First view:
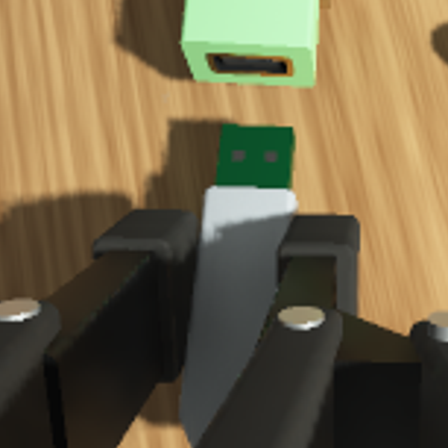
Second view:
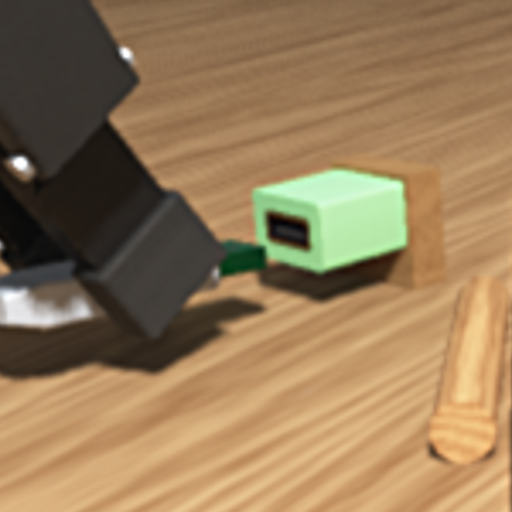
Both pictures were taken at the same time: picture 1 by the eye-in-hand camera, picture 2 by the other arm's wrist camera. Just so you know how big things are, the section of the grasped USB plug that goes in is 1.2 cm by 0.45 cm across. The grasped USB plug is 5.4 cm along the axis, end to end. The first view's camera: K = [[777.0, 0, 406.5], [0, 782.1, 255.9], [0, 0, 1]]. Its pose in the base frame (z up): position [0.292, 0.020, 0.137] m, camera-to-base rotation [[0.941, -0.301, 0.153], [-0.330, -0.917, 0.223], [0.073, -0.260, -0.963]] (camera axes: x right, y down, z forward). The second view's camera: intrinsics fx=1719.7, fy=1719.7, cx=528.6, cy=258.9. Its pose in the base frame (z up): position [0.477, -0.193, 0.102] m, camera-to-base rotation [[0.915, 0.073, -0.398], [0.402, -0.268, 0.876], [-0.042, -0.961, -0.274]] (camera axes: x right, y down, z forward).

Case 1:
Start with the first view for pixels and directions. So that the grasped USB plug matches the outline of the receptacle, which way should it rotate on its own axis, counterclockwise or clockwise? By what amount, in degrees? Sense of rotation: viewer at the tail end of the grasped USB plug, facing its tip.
Clockwise, 3°
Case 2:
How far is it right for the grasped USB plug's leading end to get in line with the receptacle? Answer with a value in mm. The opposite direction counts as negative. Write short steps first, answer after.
Tip at (259, 130), receptacle at (250, 65)
Gap along the axis ≈ 11.1 mm
Pushed straight in, it lands at (264, 71)
Its miss has a component of 13.7 px right
Scale that way ≈ 5.95 px/mm
Offset = 13.7 / 5.95 = 2.3 mm
So: -2.3
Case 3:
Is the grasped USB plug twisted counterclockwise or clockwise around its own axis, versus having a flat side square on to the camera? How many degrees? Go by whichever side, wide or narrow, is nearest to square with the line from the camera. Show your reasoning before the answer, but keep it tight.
Across its tip, its midline runs from (223, 129) to (294, 132)
Square to the camera, that would run from (223, 126) to (295, 135)
So it's rolled about 11° counterclockwise
So: Counterclockwise, 11°
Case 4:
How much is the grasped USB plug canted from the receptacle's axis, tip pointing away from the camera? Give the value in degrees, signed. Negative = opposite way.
3
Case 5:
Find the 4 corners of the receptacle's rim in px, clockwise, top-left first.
(212, 56), (285, 60), (287, 73), (216, 69)
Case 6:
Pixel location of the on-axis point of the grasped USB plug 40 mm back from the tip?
(236, 366)
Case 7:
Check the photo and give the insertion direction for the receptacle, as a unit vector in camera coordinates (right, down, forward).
[0.02, -0.96, 0.26]
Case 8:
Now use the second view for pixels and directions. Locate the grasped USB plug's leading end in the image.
(249, 253)
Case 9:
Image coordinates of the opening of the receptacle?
(287, 230)
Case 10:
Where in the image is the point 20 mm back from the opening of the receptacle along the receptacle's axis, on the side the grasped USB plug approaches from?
(204, 252)
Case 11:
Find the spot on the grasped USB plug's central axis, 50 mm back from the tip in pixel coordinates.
(14, 303)
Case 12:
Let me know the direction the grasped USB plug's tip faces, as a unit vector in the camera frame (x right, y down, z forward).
[0.71, -0.17, 0.69]
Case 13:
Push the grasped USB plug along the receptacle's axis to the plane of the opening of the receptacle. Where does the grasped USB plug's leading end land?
(295, 240)
